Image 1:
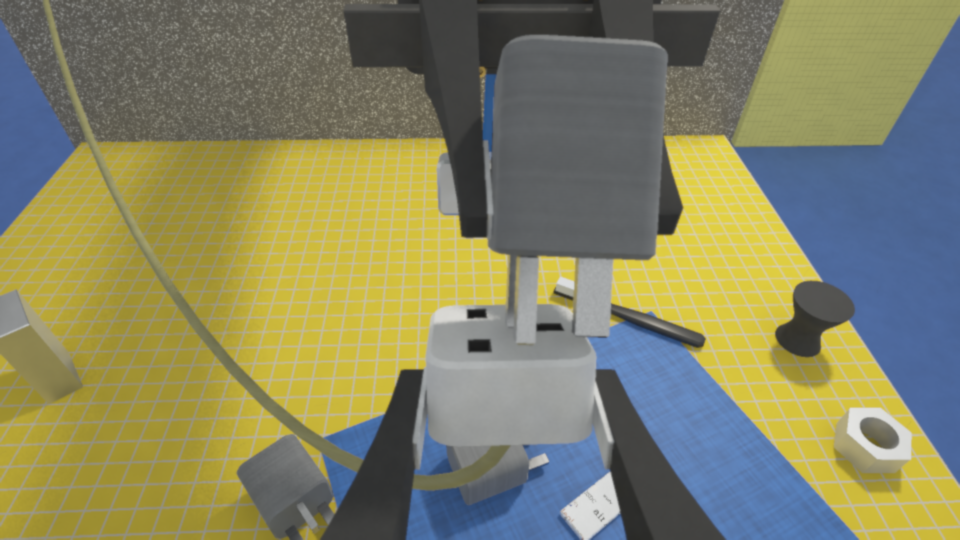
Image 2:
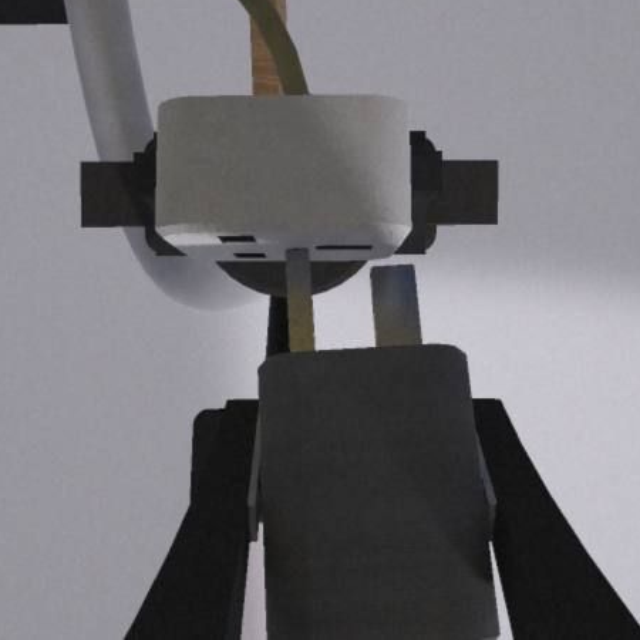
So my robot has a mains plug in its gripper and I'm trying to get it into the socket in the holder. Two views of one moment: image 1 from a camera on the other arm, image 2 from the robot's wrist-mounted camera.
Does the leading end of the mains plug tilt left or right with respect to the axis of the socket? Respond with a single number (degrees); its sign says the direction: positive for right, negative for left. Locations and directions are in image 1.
-1.4

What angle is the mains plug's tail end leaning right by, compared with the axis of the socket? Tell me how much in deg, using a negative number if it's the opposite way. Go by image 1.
+1.4

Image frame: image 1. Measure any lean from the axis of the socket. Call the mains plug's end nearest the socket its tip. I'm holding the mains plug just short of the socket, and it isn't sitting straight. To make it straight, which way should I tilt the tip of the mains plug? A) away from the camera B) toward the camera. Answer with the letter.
A

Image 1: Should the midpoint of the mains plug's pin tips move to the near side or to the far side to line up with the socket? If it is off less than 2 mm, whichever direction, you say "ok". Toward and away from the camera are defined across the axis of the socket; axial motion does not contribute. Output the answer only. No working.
far side

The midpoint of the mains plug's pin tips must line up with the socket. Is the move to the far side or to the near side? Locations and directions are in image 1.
far side
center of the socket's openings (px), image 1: (514, 327)
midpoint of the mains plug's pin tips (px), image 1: (558, 335)
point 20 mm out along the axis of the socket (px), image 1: (515, 252)
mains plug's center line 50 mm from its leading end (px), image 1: (569, 119)
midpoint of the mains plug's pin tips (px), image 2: (351, 270)
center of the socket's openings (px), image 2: (300, 247)
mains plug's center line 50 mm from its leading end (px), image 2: (372, 558)
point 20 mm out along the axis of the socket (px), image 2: (300, 366)
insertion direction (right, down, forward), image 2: [0.00, -0.99, 0.11]
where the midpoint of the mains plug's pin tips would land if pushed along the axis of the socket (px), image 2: (351, 255)
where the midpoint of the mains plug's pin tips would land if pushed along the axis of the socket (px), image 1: (558, 345)

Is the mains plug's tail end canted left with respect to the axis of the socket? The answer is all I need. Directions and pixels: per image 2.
no

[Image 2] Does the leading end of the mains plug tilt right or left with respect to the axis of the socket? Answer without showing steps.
left
